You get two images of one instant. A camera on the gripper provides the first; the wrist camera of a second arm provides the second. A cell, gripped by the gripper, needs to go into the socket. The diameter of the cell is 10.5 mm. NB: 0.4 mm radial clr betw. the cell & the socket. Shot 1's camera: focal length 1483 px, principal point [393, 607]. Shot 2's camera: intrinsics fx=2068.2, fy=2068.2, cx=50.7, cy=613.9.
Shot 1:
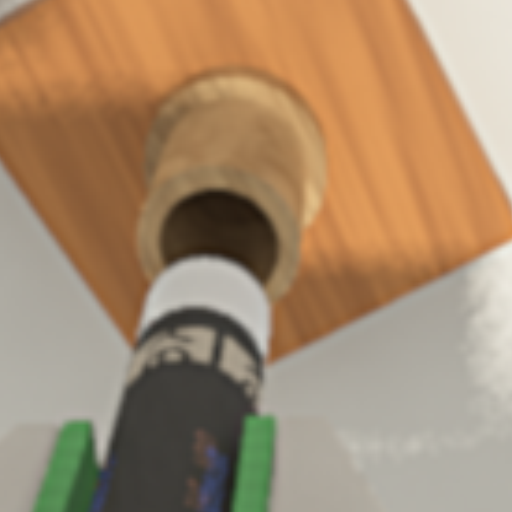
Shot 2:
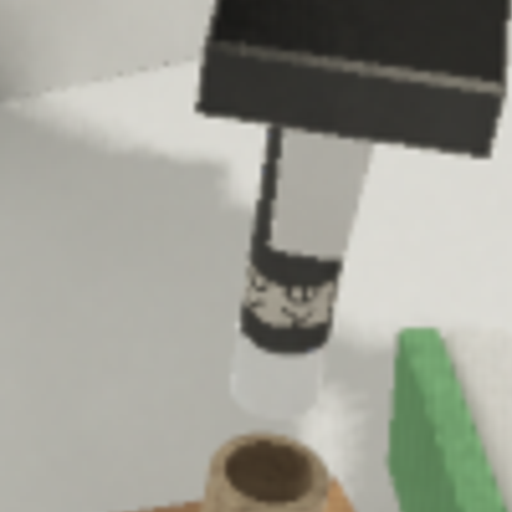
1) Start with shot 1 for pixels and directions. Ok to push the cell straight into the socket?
No. Shift the cell 1.2 mm toward the viewer. Then push it straight in.
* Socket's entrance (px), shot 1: [219, 247]
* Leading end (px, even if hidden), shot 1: [208, 314]
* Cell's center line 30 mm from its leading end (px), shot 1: [174, 494]
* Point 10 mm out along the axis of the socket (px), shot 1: [210, 289]
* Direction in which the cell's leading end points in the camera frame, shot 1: [-0.02, -0.58, 0.81]
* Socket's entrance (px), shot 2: [270, 472]
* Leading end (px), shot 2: [274, 392]
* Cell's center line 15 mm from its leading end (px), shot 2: [290, 291]
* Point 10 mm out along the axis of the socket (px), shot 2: [281, 410]
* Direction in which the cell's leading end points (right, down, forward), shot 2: [-0.05, 0.68, 0.73]
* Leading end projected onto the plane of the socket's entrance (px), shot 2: [259, 470]
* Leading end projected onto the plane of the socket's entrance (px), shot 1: [219, 260]

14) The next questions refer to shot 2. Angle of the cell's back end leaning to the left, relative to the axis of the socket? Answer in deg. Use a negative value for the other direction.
1
